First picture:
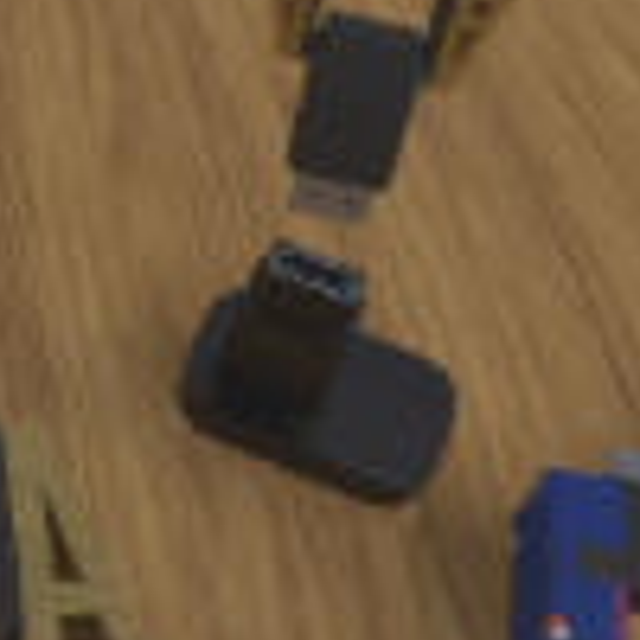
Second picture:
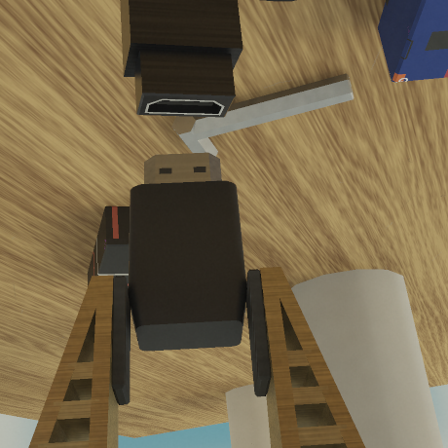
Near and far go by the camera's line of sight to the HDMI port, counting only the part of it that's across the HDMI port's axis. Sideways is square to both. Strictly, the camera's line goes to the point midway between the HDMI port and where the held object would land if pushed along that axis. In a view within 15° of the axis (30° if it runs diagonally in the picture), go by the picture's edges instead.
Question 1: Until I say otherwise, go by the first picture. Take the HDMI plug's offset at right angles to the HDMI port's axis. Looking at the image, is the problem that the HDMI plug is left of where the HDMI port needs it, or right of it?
It's left of it.
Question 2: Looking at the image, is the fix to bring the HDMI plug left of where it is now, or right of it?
The fix is to bring it right.
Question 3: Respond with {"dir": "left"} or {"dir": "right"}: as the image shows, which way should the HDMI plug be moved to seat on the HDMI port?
{"dir": "right"}
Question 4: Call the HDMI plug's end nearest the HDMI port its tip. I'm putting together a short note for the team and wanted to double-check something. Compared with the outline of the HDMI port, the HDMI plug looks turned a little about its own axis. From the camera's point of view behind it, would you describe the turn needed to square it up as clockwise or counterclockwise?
Clockwise
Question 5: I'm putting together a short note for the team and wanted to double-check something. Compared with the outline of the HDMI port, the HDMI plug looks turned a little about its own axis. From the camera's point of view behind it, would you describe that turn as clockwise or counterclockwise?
Counterclockwise
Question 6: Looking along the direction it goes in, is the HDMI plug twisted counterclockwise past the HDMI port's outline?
Yes.
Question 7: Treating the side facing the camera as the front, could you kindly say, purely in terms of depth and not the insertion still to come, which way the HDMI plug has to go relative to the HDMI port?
Toward the front
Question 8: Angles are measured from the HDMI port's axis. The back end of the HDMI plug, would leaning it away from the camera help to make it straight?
No
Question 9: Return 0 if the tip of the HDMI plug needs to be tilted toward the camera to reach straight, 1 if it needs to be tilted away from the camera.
1
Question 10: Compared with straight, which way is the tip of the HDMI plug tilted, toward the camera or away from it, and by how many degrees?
Toward the camera, 18°
